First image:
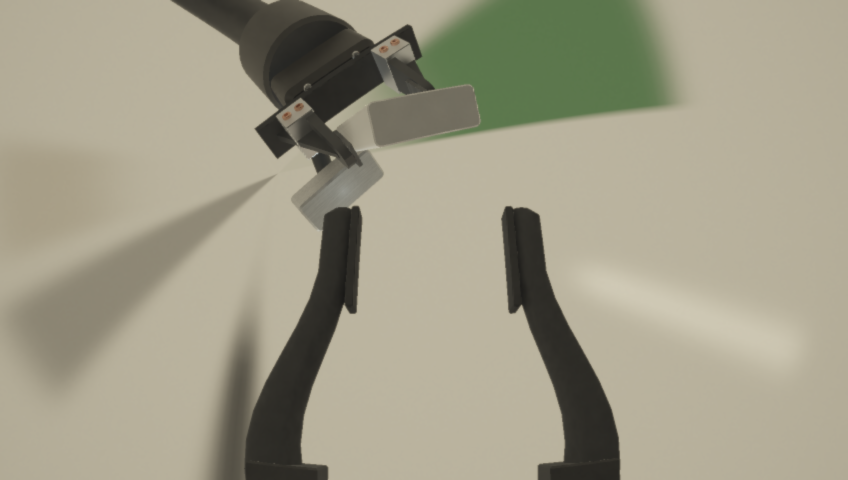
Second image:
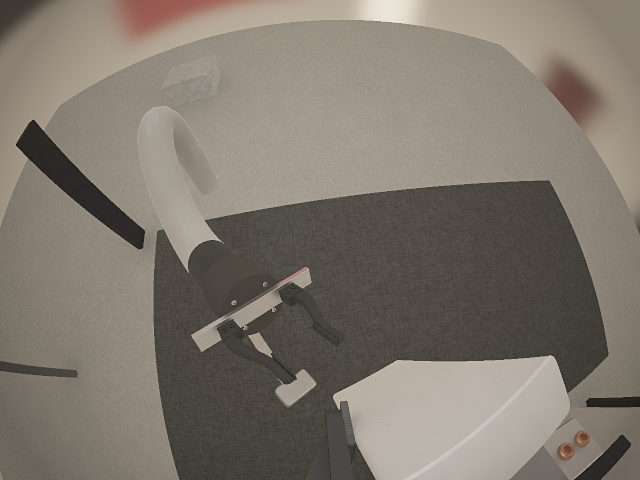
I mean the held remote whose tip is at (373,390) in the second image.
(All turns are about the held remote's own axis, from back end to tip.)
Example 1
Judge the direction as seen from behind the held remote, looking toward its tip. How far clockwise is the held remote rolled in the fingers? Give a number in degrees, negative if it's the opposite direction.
-23.0
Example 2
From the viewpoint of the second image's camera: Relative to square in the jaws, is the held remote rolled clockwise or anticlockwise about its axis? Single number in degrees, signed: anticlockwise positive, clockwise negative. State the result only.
23.0
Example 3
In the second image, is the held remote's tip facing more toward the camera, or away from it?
away
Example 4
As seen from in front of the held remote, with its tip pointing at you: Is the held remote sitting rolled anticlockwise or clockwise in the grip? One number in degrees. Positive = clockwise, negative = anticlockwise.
23.0
